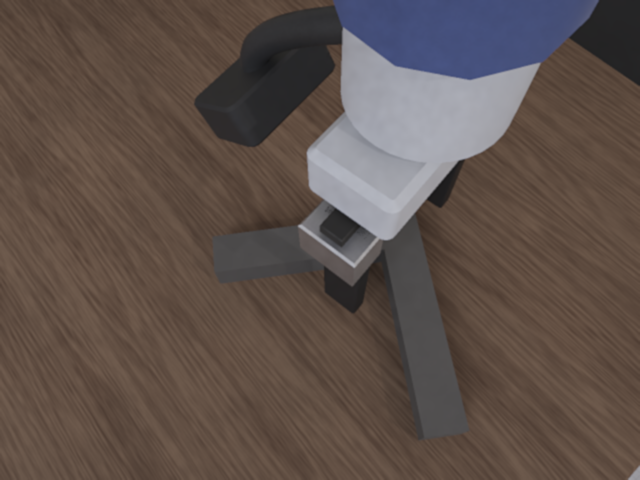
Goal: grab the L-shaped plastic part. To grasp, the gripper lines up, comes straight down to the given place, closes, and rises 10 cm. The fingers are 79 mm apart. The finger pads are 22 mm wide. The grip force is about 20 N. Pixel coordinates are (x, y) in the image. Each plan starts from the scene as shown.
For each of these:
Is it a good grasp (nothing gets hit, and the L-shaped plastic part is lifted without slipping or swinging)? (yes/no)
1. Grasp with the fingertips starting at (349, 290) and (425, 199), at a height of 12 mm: yes
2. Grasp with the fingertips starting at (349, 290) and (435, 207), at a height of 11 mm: yes
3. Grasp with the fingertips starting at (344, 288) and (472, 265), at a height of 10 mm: yes
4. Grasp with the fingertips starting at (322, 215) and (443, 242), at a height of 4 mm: no
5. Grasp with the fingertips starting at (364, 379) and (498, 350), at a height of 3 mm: yes
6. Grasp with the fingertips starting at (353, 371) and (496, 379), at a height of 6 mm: yes
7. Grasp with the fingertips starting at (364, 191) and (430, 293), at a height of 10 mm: no
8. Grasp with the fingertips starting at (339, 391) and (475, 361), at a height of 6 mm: yes
